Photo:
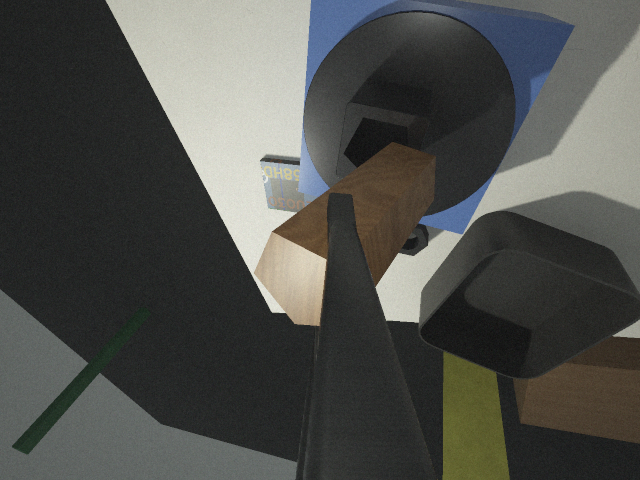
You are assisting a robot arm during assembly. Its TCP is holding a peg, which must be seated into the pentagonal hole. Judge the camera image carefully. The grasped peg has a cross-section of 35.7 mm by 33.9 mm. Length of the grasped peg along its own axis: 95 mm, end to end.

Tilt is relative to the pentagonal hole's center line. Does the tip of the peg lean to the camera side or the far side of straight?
It leans to the far side, by 3°.
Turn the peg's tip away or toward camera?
toward
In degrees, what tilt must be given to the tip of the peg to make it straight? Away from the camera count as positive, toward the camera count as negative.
-3°
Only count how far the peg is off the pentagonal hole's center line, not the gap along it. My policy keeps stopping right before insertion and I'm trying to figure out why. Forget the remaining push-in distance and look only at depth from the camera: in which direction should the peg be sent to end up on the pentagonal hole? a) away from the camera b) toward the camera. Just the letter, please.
b
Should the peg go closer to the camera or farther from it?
Closer
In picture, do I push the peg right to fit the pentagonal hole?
No
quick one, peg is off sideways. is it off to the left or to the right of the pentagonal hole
to the right
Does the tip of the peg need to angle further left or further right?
Further left
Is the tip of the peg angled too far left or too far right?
Too far right
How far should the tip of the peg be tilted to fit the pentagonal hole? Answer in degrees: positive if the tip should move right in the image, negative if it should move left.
-15°
